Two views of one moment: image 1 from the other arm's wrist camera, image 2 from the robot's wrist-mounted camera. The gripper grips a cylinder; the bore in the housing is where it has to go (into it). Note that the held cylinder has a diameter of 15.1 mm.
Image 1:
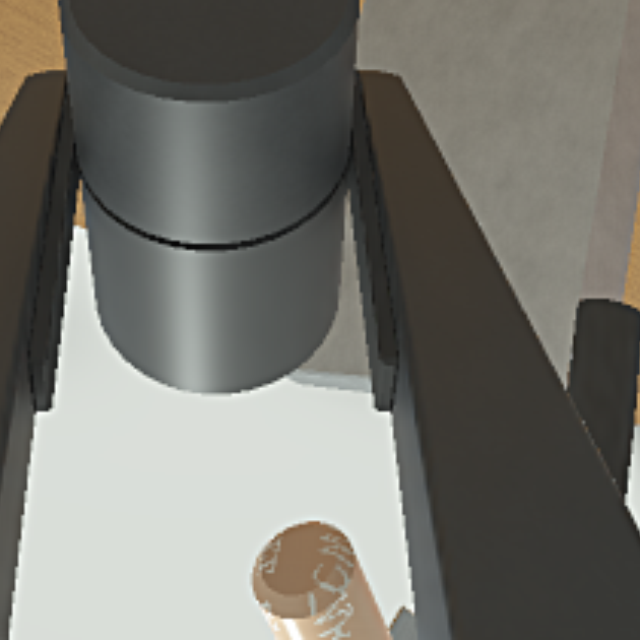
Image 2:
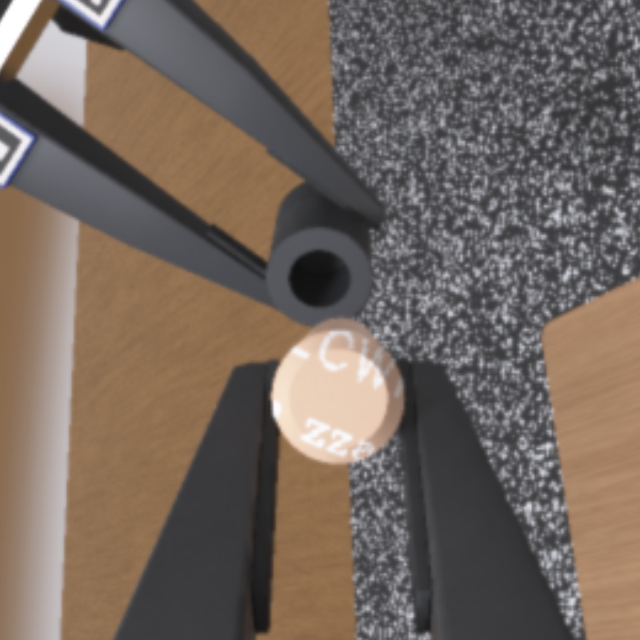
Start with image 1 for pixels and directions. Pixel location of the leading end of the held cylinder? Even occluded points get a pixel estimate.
(298,559)
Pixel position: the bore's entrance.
(217,285)
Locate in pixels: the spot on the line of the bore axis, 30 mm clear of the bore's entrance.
(221,432)
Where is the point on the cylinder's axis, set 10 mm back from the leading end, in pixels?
(320,606)
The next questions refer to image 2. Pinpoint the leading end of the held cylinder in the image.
(340,357)
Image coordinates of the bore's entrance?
(319,279)
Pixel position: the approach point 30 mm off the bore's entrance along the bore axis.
(316,329)
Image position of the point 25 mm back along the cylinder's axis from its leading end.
(339,366)
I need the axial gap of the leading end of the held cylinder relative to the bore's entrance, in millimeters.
61.4 mm
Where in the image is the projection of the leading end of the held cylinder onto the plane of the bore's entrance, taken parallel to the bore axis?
(341,246)
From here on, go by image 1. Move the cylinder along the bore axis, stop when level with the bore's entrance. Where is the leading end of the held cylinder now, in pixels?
(310,290)
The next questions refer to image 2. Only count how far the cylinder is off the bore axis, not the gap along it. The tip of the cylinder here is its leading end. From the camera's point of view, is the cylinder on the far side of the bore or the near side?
The near side
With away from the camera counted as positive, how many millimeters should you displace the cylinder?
8.9 mm
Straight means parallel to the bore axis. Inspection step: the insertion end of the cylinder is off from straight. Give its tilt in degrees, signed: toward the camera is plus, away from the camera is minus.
-23°
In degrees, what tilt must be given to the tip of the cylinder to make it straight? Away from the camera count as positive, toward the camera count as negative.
-23°
